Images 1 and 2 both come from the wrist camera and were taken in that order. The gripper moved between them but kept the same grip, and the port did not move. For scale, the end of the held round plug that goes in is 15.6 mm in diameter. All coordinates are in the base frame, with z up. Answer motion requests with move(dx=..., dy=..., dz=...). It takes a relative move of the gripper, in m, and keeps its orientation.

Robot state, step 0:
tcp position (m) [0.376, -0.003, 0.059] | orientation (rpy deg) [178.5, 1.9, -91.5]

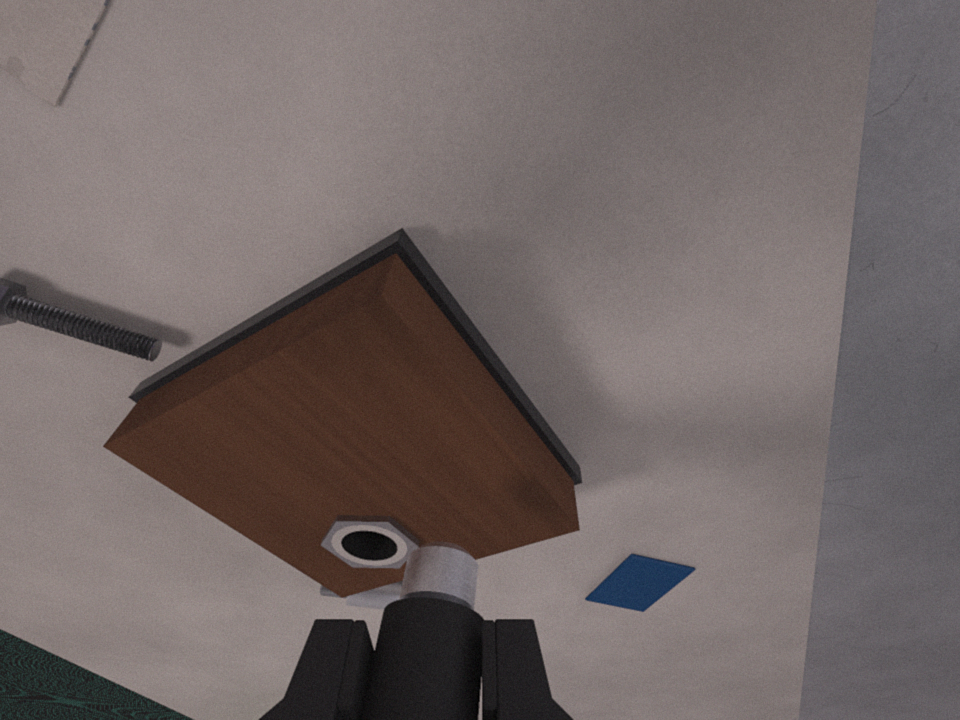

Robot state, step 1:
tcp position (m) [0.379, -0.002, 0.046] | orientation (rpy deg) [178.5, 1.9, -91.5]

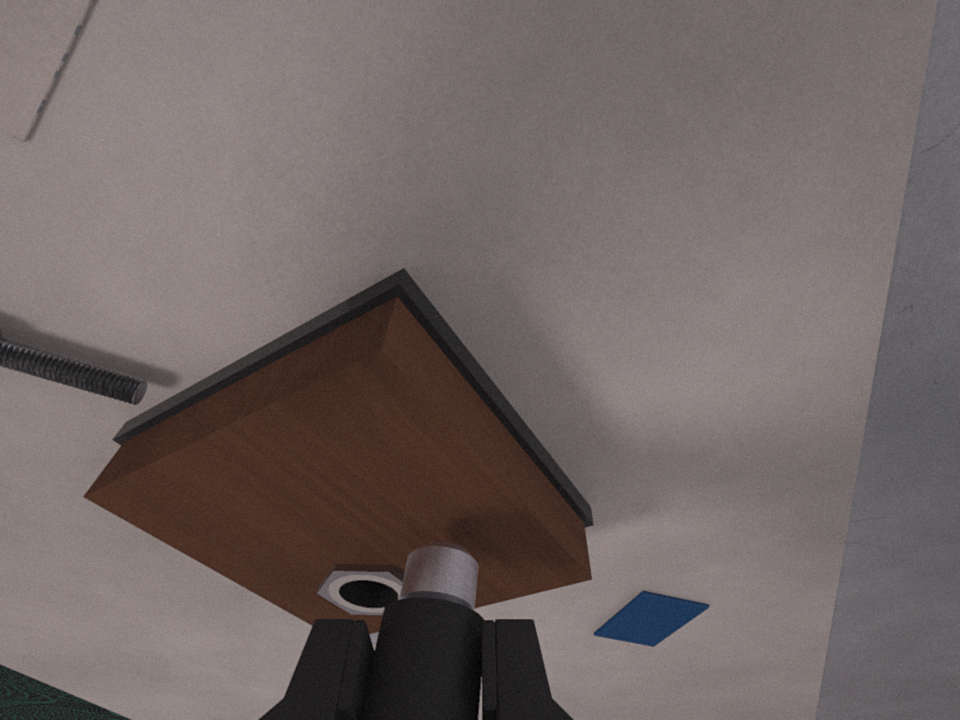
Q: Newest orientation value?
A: [178.5, 1.9, -91.5]
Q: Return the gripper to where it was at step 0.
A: move(dx=-0.003, dy=-0.001, dz=0.013)
